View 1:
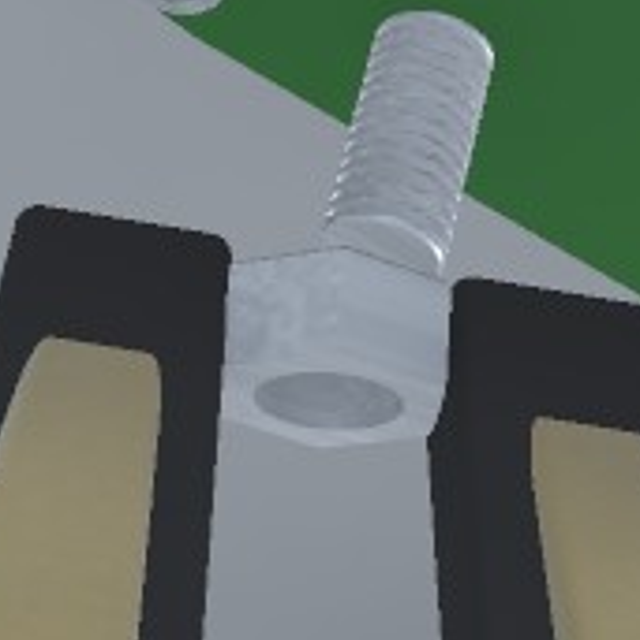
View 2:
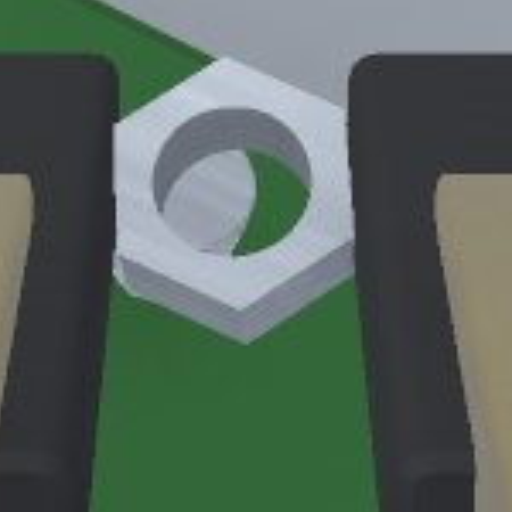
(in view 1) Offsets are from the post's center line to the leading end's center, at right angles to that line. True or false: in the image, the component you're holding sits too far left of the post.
True

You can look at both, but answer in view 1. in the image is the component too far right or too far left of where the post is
too far left

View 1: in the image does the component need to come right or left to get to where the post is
right

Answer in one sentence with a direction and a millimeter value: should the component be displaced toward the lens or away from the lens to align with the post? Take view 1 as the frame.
It should be displaced 2.7 mm away from the lens.

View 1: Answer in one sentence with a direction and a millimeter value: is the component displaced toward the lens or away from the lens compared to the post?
It is displaced 2.7 mm toward the lens.

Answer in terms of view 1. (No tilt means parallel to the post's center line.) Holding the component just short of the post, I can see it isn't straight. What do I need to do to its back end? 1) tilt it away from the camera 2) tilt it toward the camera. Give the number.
2

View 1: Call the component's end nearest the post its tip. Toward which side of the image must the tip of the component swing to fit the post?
Right
